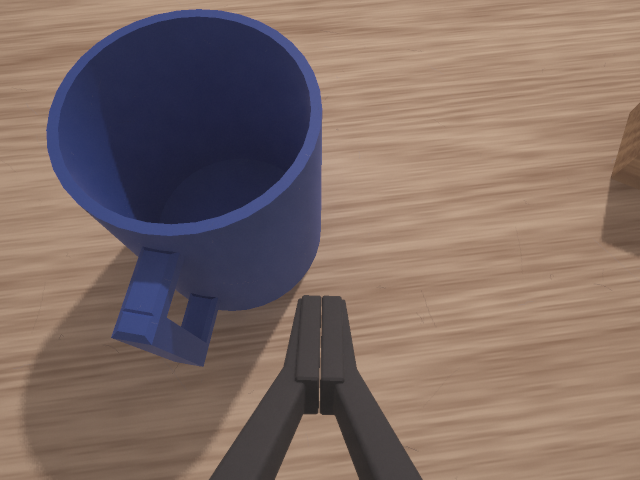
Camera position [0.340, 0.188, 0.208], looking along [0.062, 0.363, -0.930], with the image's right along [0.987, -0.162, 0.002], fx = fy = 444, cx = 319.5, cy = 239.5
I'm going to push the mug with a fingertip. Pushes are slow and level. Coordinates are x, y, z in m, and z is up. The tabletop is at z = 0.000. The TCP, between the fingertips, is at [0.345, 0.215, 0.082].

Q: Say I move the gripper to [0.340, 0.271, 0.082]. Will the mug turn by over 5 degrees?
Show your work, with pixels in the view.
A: The push goes from [321, 312] to [278, 150].
In the view, it goes mostly up.
The center of mass is at [218, 204]. Projected to the push's height, it's at [191, 148].
The push's line passes right of the center of mass.
Pushing up, right of the center of mass, turns it counterclockwise.
Answer: Yes

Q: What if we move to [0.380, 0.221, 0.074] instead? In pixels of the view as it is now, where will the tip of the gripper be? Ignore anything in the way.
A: [428, 280]

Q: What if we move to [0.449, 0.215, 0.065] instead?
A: [625, 273]

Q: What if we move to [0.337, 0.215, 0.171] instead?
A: [250, 127]

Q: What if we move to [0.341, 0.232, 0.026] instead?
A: [305, 302]
